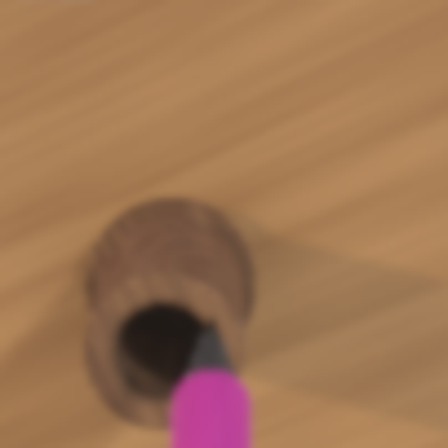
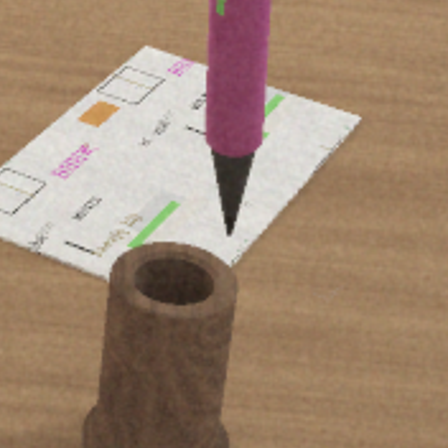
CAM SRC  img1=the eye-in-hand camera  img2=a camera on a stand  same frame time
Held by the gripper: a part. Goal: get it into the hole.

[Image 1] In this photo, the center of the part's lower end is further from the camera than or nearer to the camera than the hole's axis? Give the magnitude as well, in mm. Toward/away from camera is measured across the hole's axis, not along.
Nearer, 6.6 mm
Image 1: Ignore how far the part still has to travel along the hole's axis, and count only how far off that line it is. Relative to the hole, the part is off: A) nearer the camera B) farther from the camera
A
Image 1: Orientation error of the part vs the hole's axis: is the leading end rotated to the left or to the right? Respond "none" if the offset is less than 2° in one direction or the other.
none
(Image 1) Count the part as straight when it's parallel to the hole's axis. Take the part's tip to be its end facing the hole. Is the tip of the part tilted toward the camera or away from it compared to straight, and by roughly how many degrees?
Toward the camera, 11.5°
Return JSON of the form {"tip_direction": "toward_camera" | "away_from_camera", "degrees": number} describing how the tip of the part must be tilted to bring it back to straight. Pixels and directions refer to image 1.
{"tip_direction": "away_from_camera", "degrees": 11.5}
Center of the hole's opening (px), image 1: (163, 355)
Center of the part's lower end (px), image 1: (211, 321)
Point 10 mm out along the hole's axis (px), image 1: (161, 378)
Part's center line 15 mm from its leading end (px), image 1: (211, 381)
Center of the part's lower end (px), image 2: (229, 234)
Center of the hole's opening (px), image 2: (174, 277)
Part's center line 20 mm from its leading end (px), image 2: (233, 139)
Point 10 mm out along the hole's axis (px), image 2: (180, 224)
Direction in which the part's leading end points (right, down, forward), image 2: [0.01, 0.82, 0.57]
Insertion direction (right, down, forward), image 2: [-0.08, 0.91, 0.41]
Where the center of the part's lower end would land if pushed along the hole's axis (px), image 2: (224, 270)
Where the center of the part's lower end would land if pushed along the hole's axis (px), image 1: (212, 306)
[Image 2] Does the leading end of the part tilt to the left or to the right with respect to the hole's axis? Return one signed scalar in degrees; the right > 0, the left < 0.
3.6
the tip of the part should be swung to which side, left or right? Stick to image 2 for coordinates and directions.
left
